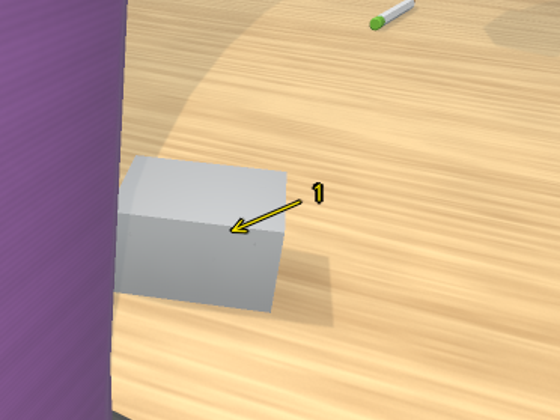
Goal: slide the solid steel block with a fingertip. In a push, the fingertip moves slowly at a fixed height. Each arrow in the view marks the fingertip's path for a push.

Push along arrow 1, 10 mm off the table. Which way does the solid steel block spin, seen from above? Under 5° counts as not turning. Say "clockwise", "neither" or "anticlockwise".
clockwise
